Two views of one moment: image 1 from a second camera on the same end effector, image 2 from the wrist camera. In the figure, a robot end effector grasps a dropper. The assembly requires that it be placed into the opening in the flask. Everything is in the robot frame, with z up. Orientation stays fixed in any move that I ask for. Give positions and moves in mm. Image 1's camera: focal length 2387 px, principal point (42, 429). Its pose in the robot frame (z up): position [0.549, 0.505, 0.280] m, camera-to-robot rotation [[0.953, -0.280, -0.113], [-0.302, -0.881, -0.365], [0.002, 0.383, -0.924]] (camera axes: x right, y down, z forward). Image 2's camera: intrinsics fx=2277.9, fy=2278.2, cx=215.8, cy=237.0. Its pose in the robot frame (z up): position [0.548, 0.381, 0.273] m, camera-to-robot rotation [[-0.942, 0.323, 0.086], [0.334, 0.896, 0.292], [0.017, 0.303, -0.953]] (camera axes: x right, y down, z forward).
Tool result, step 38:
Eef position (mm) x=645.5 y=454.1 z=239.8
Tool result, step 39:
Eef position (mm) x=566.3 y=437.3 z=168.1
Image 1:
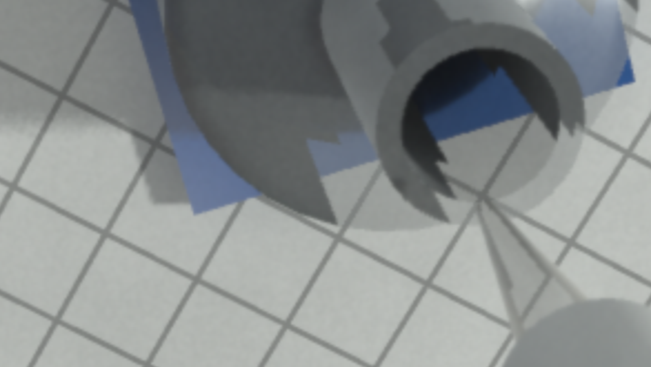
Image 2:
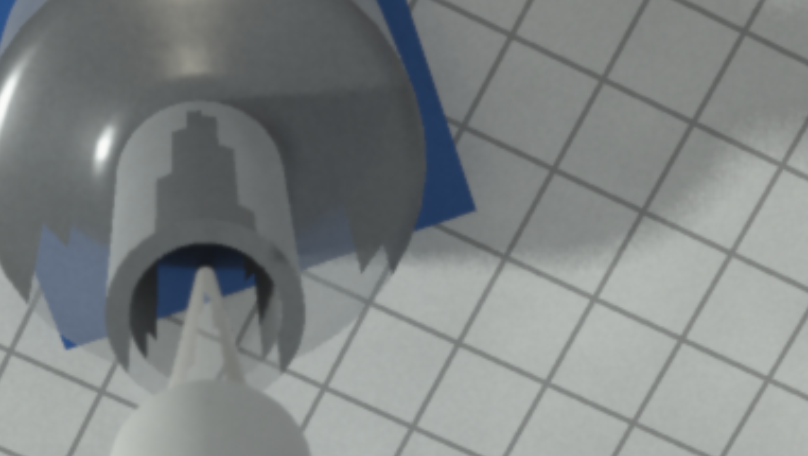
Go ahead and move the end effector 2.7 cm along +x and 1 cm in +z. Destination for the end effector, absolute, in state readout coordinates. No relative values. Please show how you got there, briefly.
Now at x=566.3 y=437.3 z=168.1
Move by x=27.0 y=0.0 z=10.0
x: 566.3 + 27.0 = 593.3
y: 437.3 + 0.0 = 437.3
z: 168.1 + 10.0 = 178.1
Final answer: x=593.3 y=437.3 z=178.1
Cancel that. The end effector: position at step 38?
x=645.5 y=454.1 z=239.8
